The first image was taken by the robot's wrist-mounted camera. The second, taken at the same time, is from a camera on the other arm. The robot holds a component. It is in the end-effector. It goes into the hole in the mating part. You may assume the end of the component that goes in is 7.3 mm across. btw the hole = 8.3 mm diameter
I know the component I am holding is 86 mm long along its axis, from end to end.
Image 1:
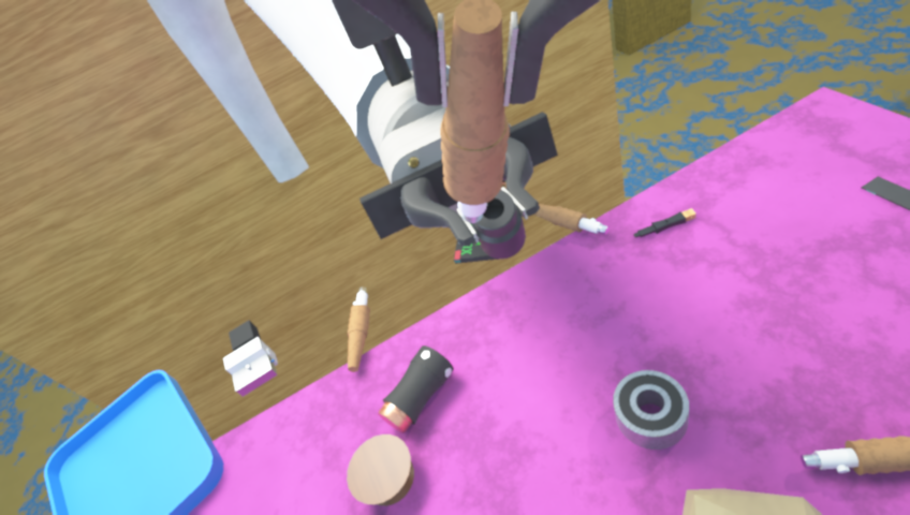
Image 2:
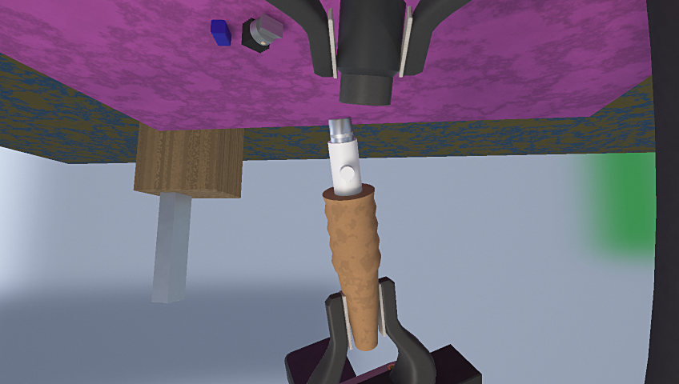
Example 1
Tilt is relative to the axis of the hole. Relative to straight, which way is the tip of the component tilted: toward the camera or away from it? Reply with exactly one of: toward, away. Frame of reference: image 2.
toward
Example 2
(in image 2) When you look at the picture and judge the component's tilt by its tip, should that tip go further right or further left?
The tip should go further right.
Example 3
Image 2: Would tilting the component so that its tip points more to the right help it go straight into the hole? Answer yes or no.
yes
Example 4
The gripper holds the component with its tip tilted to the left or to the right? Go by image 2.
The tip is tilted to the left.
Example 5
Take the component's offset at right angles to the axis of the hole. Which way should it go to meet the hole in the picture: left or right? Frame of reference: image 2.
Right
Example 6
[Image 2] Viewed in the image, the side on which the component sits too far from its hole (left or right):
Left
